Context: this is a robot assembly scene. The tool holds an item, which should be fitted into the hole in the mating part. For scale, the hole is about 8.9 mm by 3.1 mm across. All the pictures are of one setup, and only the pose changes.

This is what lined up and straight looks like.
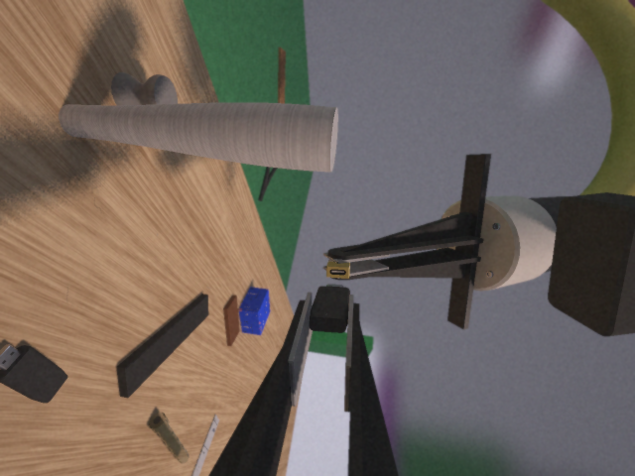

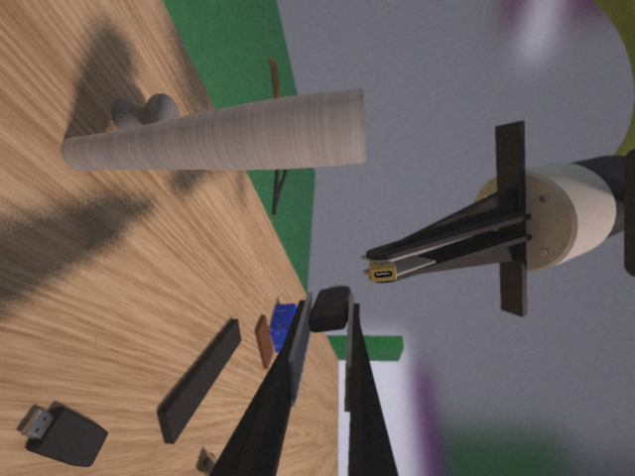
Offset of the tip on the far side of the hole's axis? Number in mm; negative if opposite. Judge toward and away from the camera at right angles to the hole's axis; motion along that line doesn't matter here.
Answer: 4
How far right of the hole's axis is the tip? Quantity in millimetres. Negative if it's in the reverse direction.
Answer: -22
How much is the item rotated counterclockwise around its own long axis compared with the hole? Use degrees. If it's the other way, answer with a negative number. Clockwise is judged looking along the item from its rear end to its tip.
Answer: 4
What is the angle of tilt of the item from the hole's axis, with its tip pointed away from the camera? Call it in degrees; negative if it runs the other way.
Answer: 2
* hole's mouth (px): [383, 274]
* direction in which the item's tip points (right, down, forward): [0.16, -0.19, 0.97]

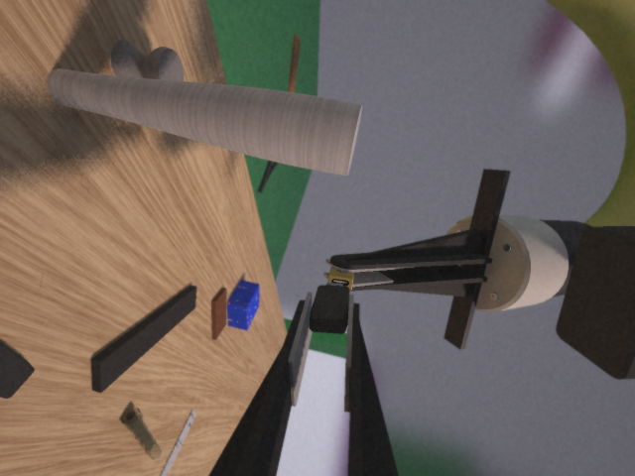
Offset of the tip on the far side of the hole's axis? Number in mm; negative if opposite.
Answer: -2
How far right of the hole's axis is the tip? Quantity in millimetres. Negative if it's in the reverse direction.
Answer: -2
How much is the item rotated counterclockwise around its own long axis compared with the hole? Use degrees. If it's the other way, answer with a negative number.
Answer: 6
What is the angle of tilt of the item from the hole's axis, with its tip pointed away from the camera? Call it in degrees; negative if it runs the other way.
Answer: -1
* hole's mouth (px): [340, 282]
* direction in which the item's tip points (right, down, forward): [0.13, -0.25, 0.96]

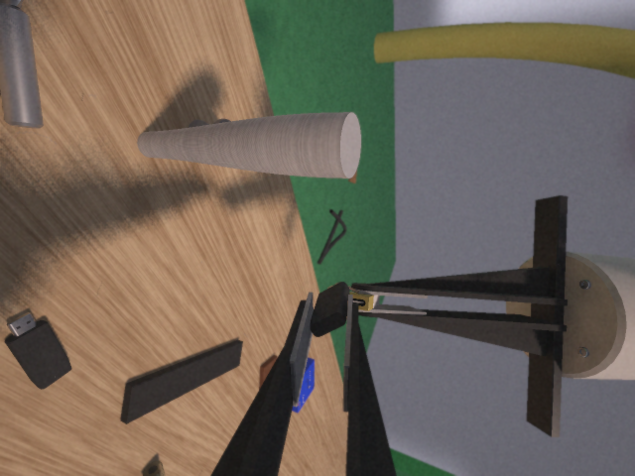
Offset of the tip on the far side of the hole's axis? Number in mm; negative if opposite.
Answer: 8
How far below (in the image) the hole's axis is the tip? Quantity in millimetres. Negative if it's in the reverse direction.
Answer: -9
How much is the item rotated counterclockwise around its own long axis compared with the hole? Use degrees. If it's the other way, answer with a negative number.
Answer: 32
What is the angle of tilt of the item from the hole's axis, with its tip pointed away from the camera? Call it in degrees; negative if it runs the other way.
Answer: 9
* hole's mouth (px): [356, 302]
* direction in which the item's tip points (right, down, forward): [0.13, -0.22, 0.97]

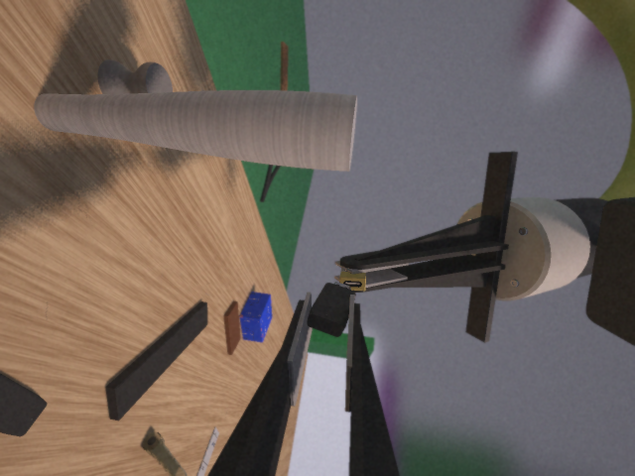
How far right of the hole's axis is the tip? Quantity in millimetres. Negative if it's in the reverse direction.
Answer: -5
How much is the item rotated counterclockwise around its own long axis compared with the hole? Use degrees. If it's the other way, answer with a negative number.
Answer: -14
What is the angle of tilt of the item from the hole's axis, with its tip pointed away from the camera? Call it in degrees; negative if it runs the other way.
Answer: -2
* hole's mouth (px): [352, 284]
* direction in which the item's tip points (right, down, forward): [0.26, -0.24, 0.94]

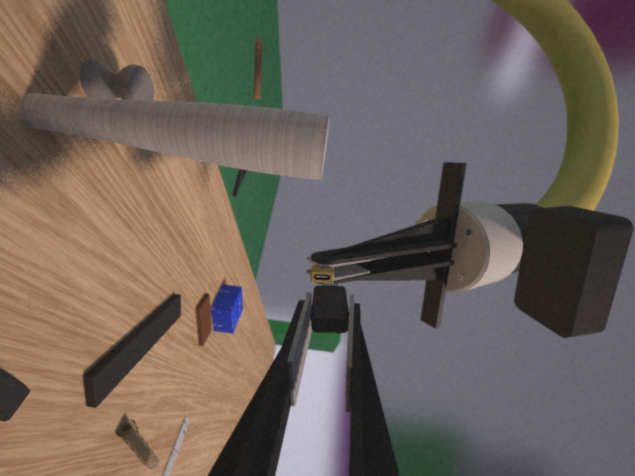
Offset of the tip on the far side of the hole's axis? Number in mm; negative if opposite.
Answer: -4
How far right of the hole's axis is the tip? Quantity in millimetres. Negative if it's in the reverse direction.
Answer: 4
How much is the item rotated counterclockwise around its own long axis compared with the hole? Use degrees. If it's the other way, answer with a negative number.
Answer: 2
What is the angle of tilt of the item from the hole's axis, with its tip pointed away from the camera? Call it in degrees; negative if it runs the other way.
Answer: 0
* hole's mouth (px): [322, 277]
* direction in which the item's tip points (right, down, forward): [0.04, -0.24, 0.97]

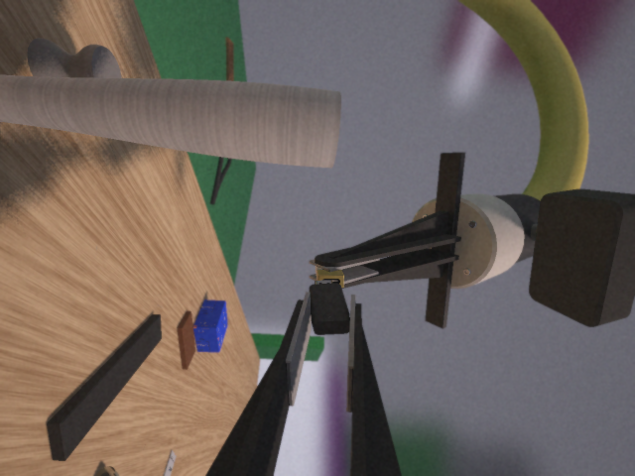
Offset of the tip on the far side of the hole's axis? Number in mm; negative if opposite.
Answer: -1
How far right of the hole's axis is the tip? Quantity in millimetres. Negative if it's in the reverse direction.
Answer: -3
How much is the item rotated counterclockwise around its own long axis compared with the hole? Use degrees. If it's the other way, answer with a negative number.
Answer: 2
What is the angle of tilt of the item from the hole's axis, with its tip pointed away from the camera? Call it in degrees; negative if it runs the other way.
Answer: -5
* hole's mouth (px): [331, 281]
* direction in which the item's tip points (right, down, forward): [-0.06, -0.31, 0.95]

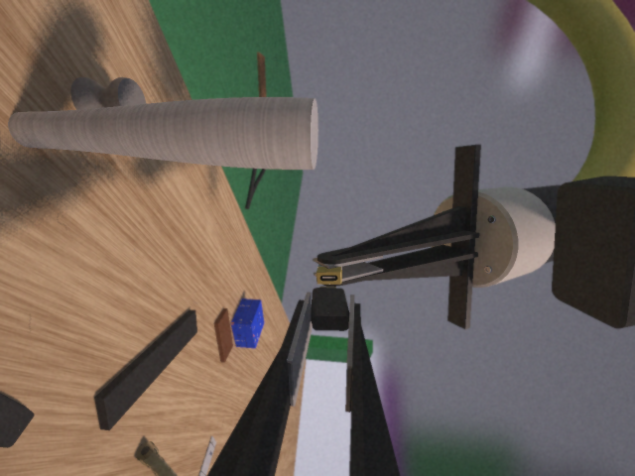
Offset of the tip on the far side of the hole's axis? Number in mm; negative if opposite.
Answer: 2
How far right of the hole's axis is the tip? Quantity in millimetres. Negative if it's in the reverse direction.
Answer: 0
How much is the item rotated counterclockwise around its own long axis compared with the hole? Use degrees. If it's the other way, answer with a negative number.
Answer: -3
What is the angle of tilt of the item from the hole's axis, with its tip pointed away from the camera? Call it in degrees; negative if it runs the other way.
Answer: 3
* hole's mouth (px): [328, 278]
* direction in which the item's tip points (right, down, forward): [0.01, -0.18, 0.98]
